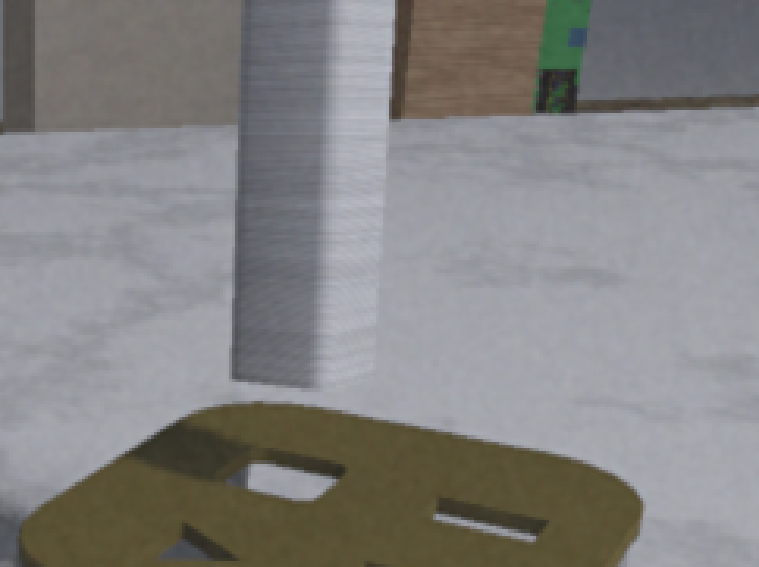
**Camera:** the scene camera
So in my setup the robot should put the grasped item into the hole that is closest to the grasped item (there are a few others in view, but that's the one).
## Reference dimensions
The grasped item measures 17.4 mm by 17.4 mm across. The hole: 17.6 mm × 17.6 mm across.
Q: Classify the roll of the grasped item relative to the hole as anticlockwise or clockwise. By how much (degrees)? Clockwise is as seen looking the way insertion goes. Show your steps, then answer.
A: Across its lower end, its midline runs from (252, 372) to (353, 384)
Matched to the hole, that would run from (249, 373) to (356, 383)
So it's rolled about 6° clockwise
Final answer: Clockwise, 6 deg

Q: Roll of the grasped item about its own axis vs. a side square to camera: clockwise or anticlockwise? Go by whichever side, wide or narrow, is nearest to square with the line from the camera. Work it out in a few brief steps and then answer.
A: Across its lower end, its midline runs from (252, 372) to (353, 384)
Square to the camera, that would run from (244, 376) to (360, 379)
So it's rolled about 29° clockwise
Final answer: Clockwise

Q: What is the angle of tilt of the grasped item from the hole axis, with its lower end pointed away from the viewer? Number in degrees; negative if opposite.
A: -9

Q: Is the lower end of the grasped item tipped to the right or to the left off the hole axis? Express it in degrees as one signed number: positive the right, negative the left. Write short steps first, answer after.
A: Lower end at (302, 378)
50 mm back along its center line: (317, 34)
If it were straight, that would be at (329, 35)
The difference has a component of 11.8 px to the left
At about 7.2 px/mm, that's 11.8 / 7.2 = 1.6 mm
Its rear end leans asin(1.6 / 50) = 2° that way, so its lower end points to the right
Final answer: 2

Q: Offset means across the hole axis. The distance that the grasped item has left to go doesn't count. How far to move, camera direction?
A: 4.2 mm away from the camera.

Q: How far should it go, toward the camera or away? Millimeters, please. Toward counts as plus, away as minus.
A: -4.2 mm
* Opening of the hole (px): (281, 472)
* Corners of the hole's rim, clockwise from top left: (207, 478), (254, 444), (354, 466), (310, 503)
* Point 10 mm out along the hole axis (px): (285, 414)
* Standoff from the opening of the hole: 17.5 mm
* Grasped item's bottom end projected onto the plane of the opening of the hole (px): (293, 483)
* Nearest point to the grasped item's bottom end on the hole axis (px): (289, 368)
